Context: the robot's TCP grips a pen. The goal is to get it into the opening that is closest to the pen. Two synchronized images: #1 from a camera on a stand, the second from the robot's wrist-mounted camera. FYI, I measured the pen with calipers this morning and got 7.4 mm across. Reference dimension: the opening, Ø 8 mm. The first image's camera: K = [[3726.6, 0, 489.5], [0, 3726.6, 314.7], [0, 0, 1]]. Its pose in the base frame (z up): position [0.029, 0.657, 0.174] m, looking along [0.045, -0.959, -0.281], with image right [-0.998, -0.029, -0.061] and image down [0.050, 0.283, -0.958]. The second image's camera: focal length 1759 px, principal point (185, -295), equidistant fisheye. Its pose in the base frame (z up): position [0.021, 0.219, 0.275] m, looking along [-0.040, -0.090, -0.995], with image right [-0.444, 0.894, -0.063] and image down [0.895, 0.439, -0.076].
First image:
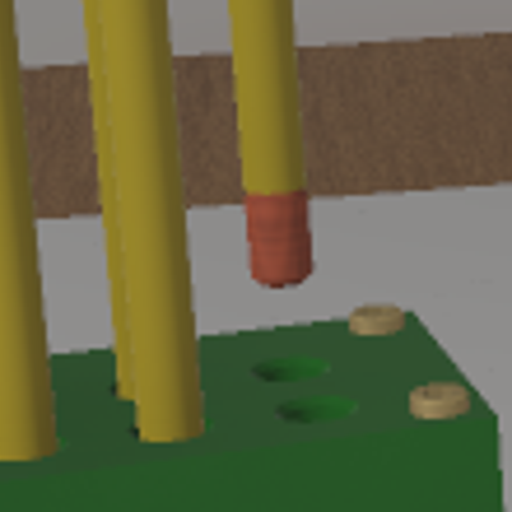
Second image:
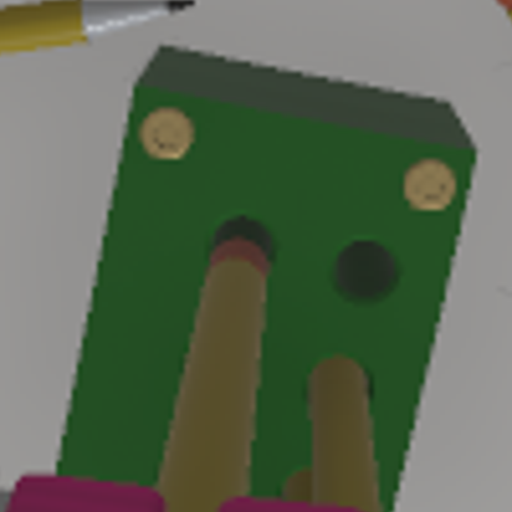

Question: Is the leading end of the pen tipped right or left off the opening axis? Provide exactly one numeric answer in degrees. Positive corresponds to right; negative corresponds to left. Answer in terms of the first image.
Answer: 0
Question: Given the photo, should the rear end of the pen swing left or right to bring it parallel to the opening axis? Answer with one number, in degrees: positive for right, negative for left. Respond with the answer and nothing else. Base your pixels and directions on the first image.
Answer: 0
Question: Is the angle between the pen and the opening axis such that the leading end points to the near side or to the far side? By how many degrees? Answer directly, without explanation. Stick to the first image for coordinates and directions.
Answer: 0°
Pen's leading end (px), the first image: (282, 281)
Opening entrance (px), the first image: (289, 369)
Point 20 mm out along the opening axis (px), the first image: (276, 205)
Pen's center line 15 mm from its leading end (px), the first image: (272, 157)
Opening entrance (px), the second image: (241, 246)
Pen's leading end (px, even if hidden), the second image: (238, 265)
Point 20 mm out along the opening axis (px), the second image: (236, 283)
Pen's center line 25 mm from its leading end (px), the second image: (230, 317)
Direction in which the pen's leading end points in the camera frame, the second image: [0.07, 0.08, 0.99]
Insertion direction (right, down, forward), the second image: [0.06, 0.08, 1.00]
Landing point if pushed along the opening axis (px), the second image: (241, 246)
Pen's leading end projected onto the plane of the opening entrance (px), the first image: (289, 369)
